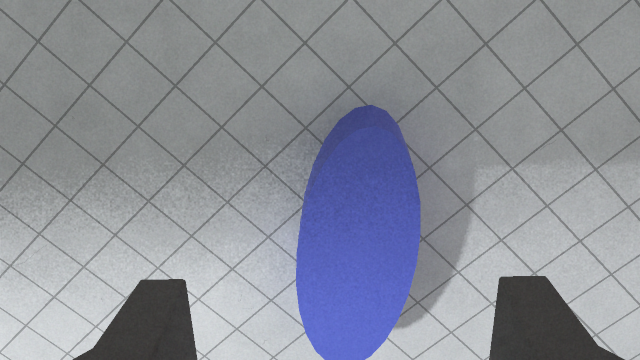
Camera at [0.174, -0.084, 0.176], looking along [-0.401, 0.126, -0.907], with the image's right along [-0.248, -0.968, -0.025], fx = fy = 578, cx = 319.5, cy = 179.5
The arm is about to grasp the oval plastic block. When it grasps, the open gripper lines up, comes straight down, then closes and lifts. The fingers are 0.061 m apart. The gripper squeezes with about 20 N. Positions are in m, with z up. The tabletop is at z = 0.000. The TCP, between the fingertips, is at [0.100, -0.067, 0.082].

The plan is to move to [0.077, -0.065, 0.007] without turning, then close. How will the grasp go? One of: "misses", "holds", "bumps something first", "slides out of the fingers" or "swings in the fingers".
holds

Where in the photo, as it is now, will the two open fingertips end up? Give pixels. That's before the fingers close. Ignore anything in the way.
[258, 236] and [439, 234]

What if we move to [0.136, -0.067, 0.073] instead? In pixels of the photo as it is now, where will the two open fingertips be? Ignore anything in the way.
[140, 152] and [457, 147]
